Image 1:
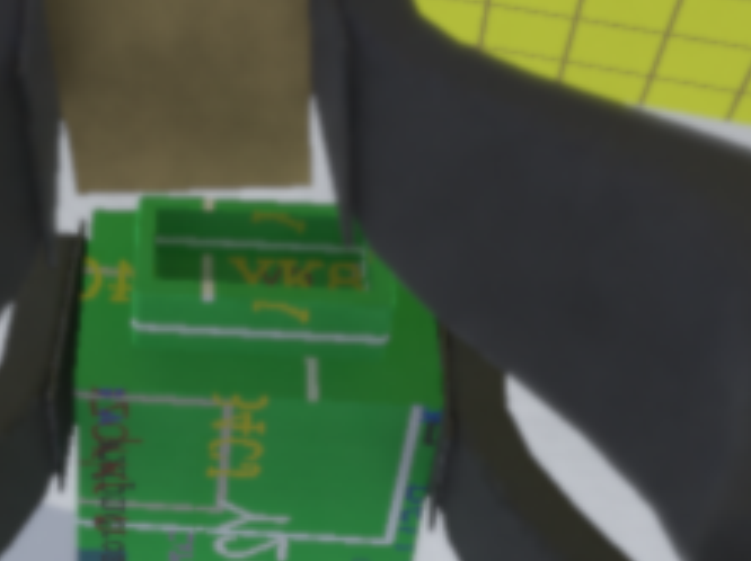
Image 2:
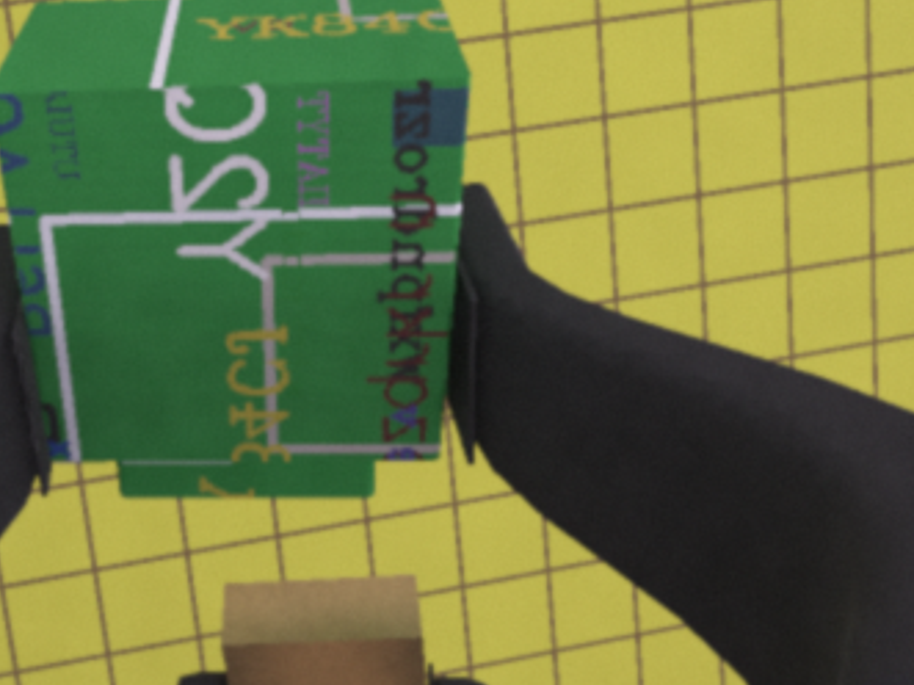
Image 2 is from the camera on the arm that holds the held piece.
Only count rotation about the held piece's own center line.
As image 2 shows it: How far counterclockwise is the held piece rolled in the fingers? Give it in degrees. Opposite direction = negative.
-4

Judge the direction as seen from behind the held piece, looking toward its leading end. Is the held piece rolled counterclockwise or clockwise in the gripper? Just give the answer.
clockwise

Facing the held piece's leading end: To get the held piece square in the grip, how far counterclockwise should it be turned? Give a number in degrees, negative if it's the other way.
-4
